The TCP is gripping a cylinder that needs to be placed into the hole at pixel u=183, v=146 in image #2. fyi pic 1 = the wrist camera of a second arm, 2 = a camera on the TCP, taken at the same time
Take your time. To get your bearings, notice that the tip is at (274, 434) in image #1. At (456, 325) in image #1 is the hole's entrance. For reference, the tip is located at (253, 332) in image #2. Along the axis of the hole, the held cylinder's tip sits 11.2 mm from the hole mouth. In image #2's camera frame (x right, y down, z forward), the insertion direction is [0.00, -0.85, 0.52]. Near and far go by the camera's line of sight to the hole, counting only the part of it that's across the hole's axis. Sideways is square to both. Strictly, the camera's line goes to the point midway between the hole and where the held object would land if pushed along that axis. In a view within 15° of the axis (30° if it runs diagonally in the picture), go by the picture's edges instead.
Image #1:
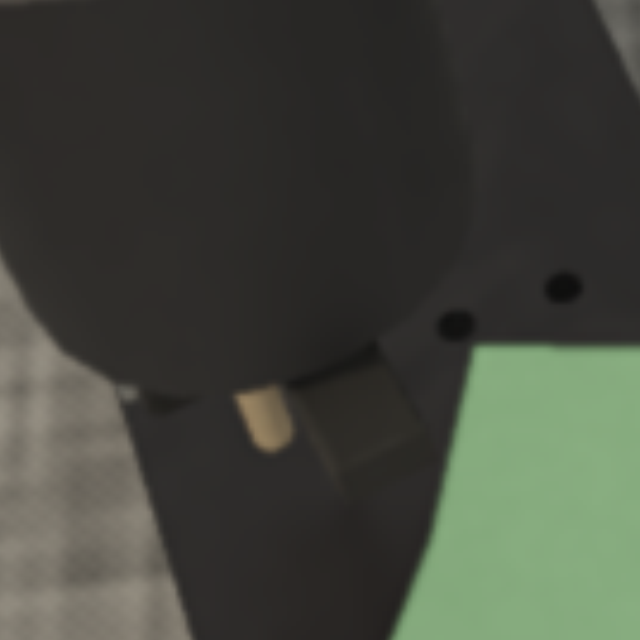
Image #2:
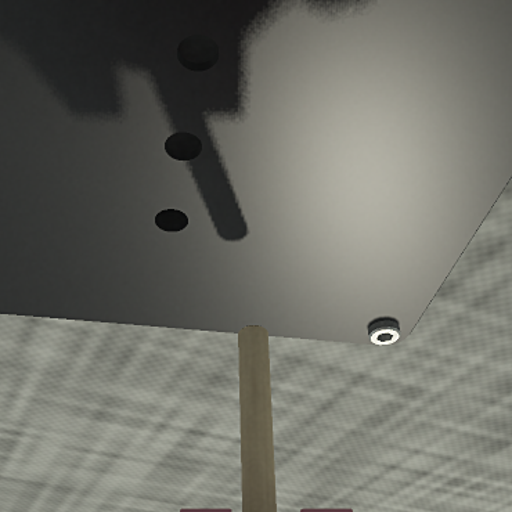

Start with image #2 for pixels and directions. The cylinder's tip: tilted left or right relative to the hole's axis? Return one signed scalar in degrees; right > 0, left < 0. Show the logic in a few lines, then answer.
Tip at (253, 332)
20 mm back along its center line: (257, 447)
If it were straight, that would be at (257, 447)
The difference has a component of 0.0 px right
At about 6.98 px/mm, that's 0.0 / 6.98 = 0.0 mm
Its tail end leans asin(0.0 / 20) = 0° that way
=> 0
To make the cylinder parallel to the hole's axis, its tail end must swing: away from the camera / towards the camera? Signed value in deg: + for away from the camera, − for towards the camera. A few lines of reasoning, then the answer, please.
Tip at (253, 332)
20 mm back along its center line: (257, 447)
If it were straight, that would be at (257, 447)
The difference has a component of 0.0 px away from the camera
At about 3.07 px/mm, that's 0.0 / 3.07 = 0.0 mm
Its tail end leans asin(0.0 / 20) = 0° that way
=> 0
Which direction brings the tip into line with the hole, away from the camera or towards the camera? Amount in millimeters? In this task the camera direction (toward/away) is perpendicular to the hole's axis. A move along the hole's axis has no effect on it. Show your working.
Image #2: tip at (253, 332), hole at (183, 146)
Image #1: tip at (274, 434), hole at (456, 325)
Let g be the gap along the axis, d the offset away from image #2's camera, and s the offset to the right in image #2
s ≈ 9.8 mm
In image #2 it looks 27.5 mm out along the axis: 0.68 g + 0.73 d - 0.05 s = 27.5
In image #1 it looks -24.4 mm across the axis (right is positive): -0.97 d + 0.26 s = -24.4
Solving: g = 11.3 mm, d = 27.8 mm
=> 27.8 mm towards
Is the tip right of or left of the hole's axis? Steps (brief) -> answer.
Tip at (253, 332), hole at (183, 146)
Gap along the axis ≈ 11.2 mm
Pushed straight in, it lands at (251, 275)
Its miss has a component of 65.7 px right
Scale that way ≈ 6.72 px/mm
Offset = 65.7 / 6.72 = 9.8 mm
=> right
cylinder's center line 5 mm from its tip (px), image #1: (264, 412)
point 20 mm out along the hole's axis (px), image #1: (430, 232)
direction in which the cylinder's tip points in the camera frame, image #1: [0.03, 0.54, 0.84]
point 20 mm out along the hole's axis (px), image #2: (180, 263)
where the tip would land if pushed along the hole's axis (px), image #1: (293, 482)
